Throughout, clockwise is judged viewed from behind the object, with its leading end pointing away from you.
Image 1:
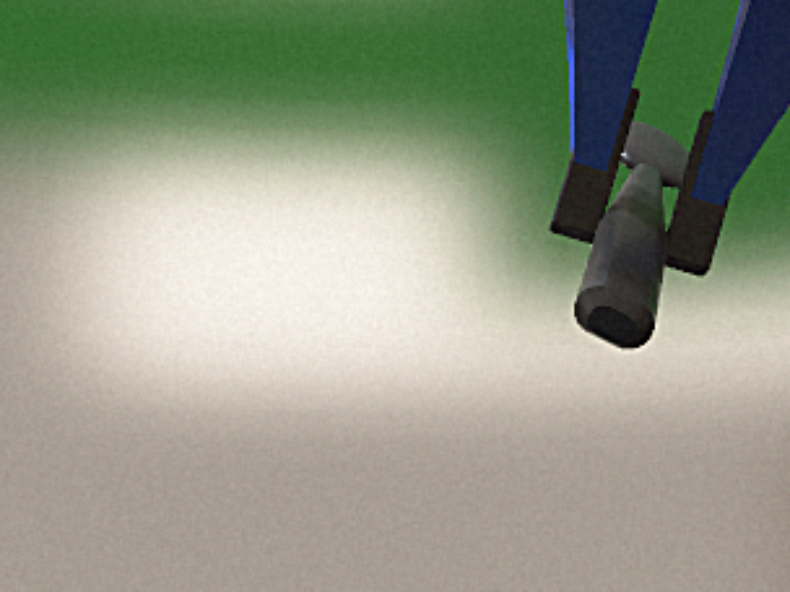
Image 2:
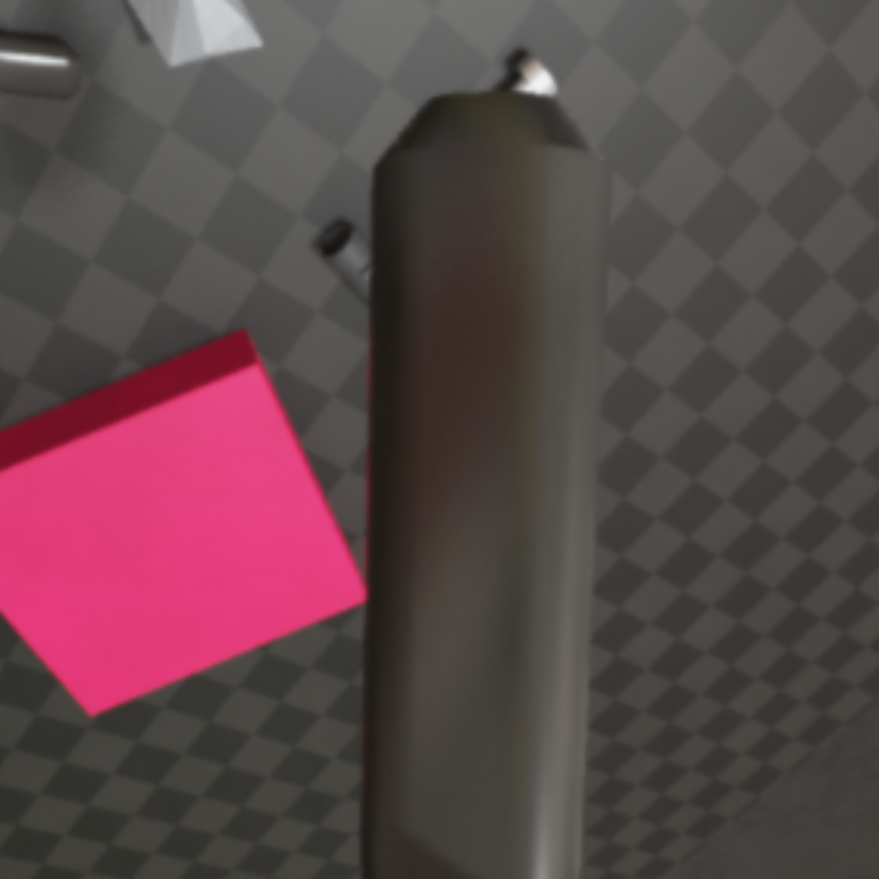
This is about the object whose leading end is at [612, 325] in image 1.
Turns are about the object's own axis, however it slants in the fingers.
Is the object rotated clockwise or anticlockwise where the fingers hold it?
anticlockwise

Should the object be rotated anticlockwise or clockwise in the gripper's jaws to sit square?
clockwise
